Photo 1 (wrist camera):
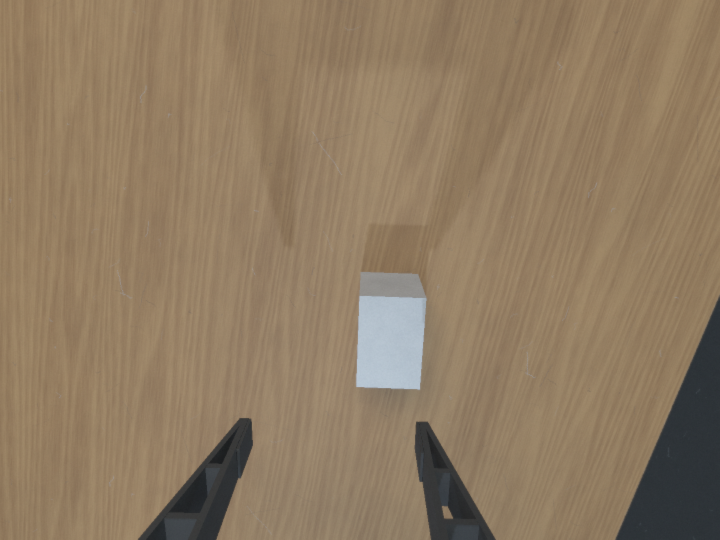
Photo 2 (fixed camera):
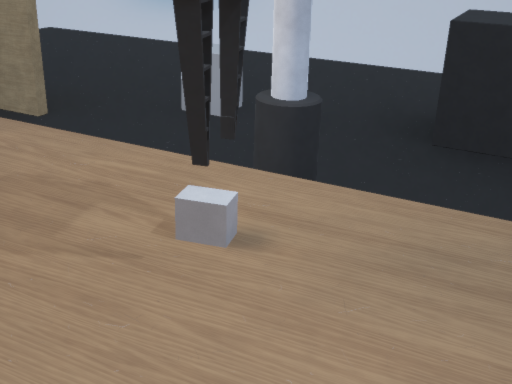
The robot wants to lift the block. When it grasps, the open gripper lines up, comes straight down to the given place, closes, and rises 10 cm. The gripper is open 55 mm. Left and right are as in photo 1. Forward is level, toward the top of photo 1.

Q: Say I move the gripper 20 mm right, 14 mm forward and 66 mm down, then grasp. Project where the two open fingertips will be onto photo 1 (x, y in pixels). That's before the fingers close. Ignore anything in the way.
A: (326, 321) and (446, 323)

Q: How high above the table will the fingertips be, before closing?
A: 13 mm

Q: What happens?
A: It's held firmly, and lifts cleanly.
